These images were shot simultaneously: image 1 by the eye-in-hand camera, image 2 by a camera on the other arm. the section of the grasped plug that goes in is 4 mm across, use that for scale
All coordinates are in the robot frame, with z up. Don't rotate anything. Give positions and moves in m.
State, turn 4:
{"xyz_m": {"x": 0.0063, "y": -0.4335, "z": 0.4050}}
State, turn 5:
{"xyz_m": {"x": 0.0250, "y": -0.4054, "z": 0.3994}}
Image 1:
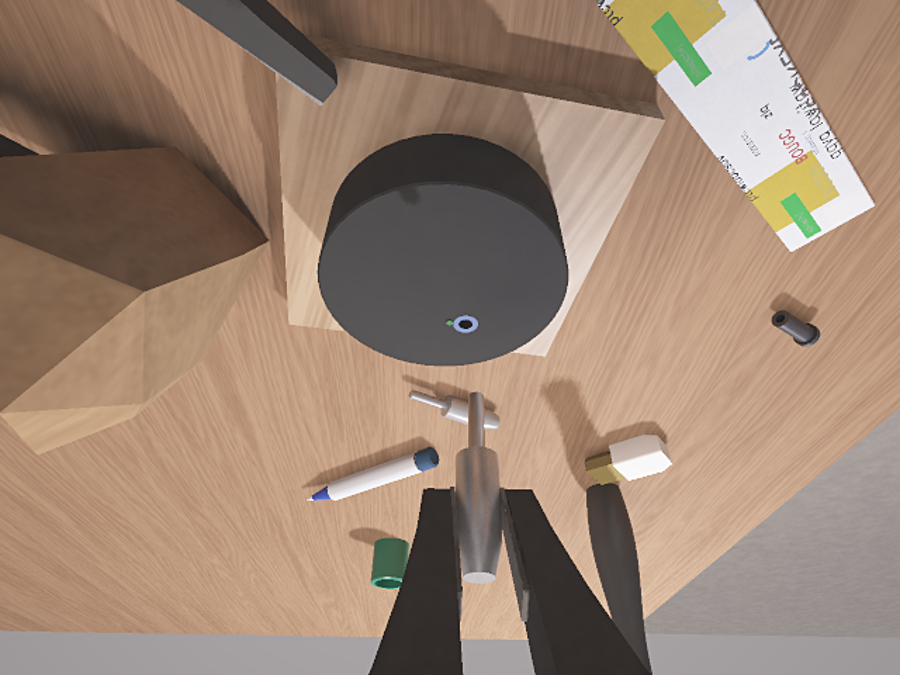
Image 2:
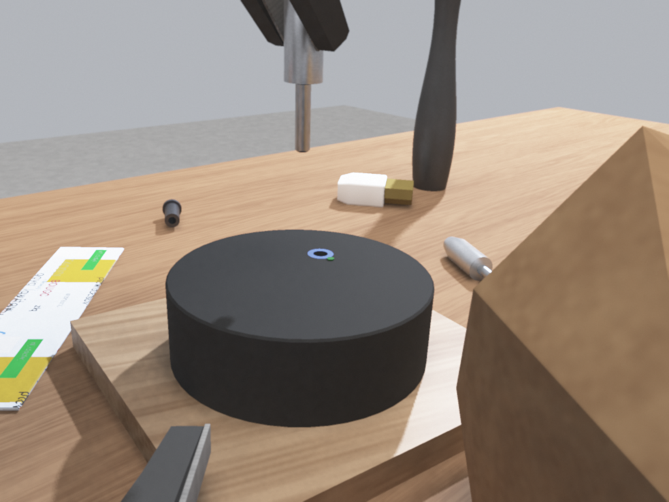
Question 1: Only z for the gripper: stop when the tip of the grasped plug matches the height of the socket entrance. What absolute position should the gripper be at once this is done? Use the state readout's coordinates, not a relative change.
{"x": 0.0250, "y": -0.4054, "z": 0.3693}
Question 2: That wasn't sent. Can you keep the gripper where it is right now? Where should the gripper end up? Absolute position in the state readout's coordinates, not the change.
{"x": 0.0250, "y": -0.4054, "z": 0.3994}
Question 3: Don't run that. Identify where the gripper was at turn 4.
{"x": 0.0063, "y": -0.4335, "z": 0.4050}
